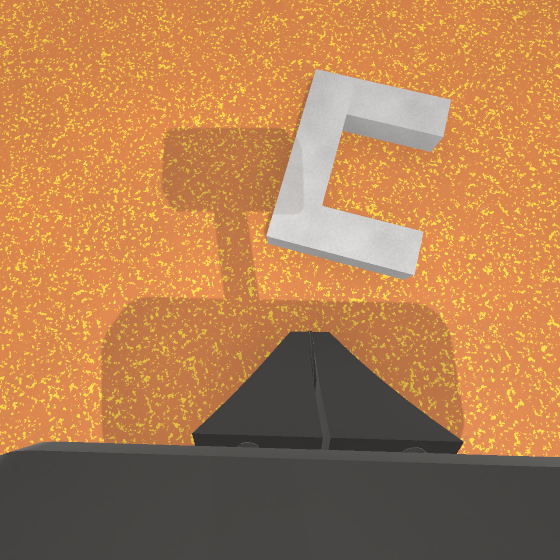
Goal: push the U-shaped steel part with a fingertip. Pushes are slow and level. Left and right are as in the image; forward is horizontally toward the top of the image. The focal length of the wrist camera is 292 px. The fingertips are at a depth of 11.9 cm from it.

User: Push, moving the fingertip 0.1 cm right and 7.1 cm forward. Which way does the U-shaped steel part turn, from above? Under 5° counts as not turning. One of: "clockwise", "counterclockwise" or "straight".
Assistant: clockwise

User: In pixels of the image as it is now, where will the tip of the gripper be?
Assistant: (309, 176)

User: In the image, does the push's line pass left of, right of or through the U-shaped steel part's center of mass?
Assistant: Left of it
